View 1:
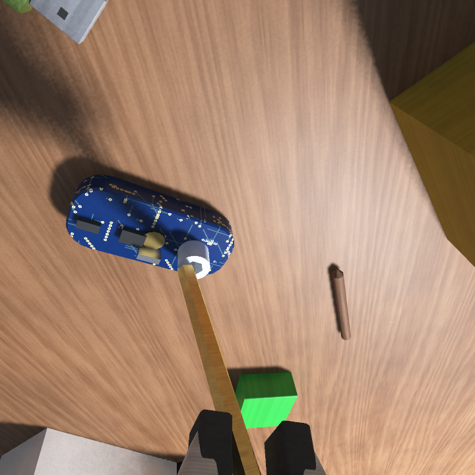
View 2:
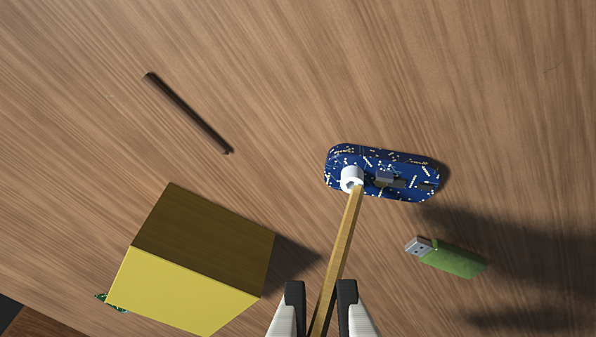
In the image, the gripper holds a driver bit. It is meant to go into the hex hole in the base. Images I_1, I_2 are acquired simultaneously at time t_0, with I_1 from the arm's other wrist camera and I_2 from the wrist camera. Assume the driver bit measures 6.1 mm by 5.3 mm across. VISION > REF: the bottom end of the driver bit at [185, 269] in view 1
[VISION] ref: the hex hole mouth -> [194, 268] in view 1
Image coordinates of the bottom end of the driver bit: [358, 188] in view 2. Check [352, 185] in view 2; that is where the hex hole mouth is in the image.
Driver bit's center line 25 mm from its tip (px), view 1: [204, 331]
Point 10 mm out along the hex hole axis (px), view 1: [195, 289]
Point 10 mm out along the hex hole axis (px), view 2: [351, 200]
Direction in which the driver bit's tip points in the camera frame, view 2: [0.33, -0.65, 0.69]
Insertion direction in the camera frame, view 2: [0.13, -0.66, 0.74]
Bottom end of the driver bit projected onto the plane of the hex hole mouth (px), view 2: [358, 186]
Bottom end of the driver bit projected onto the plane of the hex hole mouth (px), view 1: [185, 266]

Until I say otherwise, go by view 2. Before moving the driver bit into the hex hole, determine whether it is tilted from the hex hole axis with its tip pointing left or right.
Right

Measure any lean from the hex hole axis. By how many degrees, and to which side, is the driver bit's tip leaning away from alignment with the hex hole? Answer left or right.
11 degrees, right

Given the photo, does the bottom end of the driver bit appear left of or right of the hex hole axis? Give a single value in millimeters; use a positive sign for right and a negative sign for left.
+3.0

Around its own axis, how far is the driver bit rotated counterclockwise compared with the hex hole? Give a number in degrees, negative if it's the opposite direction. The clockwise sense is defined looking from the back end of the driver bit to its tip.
+10

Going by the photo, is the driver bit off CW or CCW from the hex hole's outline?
It's off 10° CCW.
